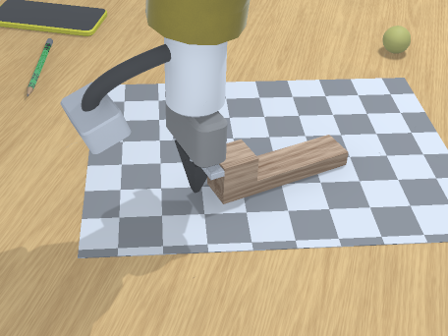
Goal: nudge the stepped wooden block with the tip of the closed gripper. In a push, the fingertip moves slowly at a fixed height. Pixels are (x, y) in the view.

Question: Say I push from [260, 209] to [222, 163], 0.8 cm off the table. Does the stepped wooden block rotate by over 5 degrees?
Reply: Yes
